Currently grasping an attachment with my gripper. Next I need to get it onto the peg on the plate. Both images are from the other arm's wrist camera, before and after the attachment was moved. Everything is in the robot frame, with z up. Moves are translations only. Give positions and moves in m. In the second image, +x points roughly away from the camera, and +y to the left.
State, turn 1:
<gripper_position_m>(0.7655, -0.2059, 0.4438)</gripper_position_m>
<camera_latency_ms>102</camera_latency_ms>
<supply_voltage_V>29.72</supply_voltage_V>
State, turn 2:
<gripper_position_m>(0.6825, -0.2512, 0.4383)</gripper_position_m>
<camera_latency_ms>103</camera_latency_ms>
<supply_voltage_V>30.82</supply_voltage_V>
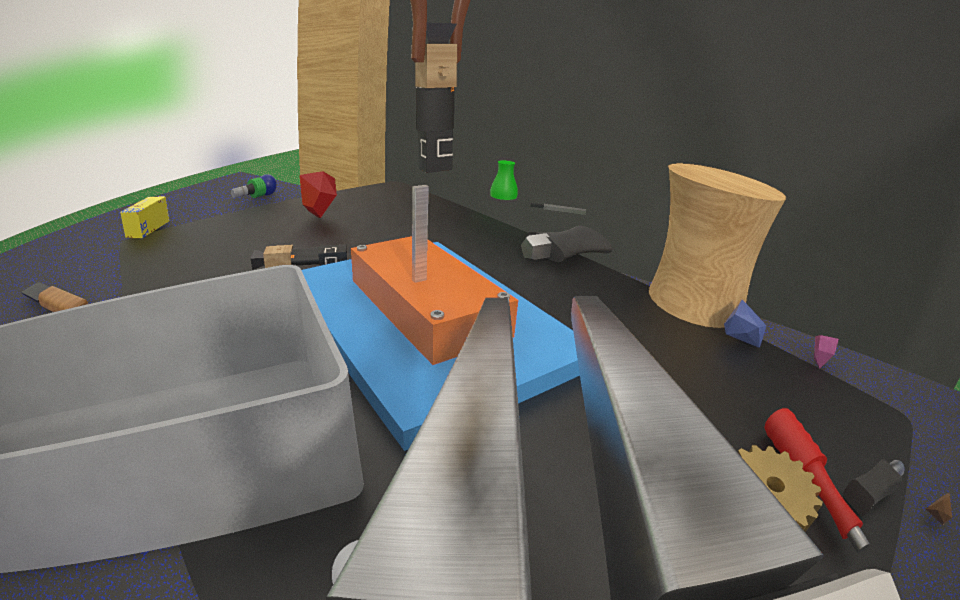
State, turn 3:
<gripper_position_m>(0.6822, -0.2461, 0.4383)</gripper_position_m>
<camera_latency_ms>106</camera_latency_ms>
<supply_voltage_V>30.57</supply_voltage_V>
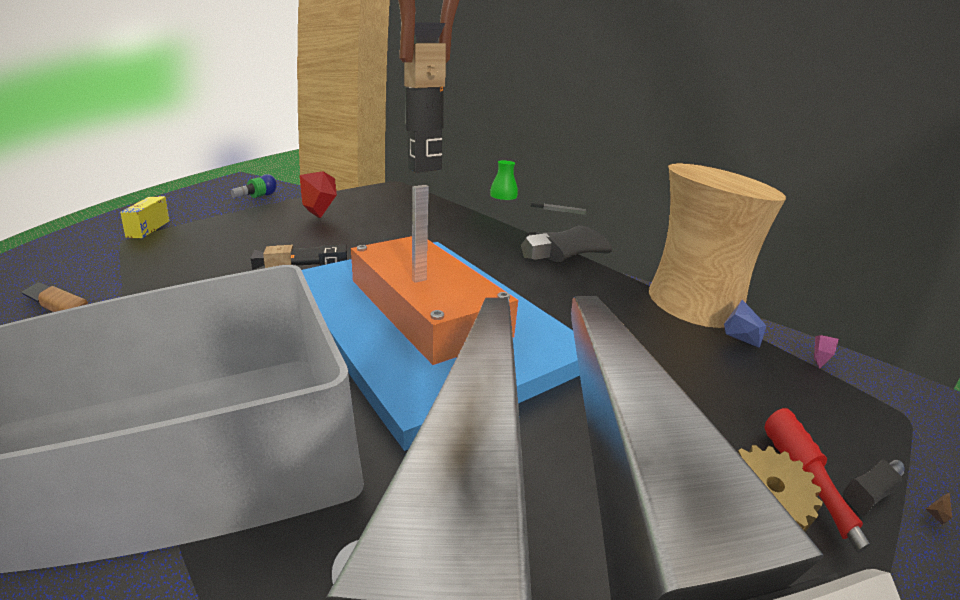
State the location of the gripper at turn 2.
(0.6825, -0.2512, 0.4383)
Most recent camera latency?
106 ms
